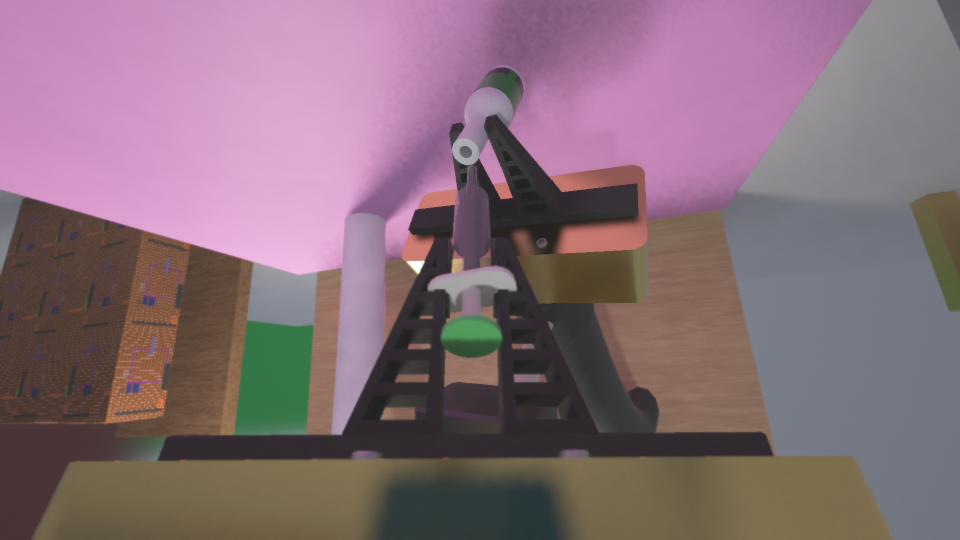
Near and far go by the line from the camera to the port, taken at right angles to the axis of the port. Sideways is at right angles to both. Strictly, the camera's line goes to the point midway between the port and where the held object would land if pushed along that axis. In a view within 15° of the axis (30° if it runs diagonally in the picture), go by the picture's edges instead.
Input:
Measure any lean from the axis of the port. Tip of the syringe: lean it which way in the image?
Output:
Right
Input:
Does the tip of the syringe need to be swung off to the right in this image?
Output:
Yes.
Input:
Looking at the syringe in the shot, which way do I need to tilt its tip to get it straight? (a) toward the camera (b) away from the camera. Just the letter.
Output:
a
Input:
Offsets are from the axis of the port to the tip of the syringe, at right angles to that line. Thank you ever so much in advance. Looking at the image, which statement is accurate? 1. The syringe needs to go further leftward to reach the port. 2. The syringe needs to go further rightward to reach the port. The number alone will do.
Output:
1
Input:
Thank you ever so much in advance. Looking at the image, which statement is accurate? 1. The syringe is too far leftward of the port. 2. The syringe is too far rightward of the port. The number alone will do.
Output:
2
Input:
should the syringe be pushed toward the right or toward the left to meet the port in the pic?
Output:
toward the left
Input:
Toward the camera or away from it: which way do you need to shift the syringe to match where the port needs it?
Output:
Toward
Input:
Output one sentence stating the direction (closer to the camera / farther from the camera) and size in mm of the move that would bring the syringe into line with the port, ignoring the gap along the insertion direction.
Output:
Move it 4.0 mm closer to the camera.
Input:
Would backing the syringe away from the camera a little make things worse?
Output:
Yes
